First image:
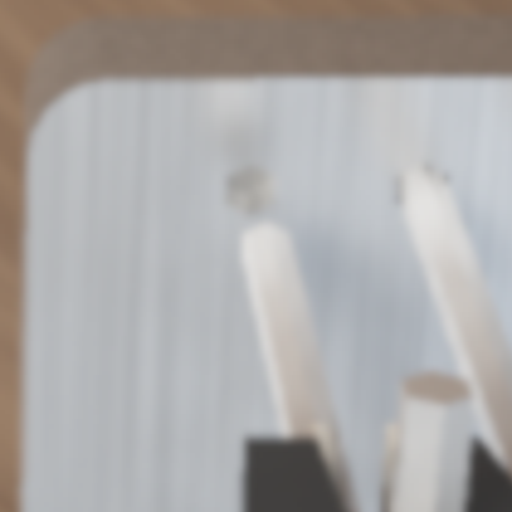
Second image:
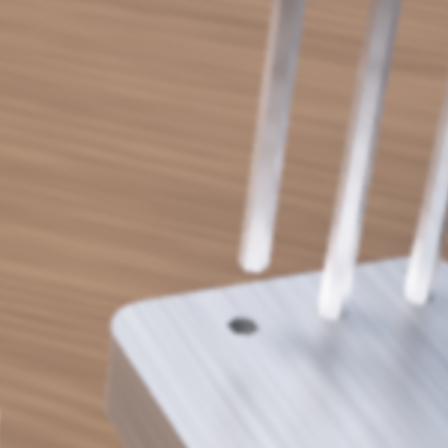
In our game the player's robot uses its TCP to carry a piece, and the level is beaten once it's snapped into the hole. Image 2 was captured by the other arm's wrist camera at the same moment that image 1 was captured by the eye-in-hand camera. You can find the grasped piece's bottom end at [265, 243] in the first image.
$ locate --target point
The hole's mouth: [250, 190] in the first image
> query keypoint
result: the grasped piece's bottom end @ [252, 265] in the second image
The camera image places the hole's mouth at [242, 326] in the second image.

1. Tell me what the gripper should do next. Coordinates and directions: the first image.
It's lined up and straight, so guide it straight in.
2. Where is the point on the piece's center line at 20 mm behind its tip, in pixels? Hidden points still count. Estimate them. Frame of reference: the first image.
[299, 384]
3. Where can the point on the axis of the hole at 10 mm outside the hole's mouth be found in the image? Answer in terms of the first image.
[265, 252]
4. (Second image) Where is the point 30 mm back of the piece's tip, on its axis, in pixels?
[286, 21]
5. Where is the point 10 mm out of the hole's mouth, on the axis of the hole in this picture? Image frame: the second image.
[252, 254]
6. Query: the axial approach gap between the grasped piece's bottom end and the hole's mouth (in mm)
8.5 mm
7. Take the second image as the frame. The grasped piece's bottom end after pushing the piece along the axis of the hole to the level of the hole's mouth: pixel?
[244, 326]
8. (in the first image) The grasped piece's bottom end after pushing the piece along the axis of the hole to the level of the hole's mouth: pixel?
[253, 191]
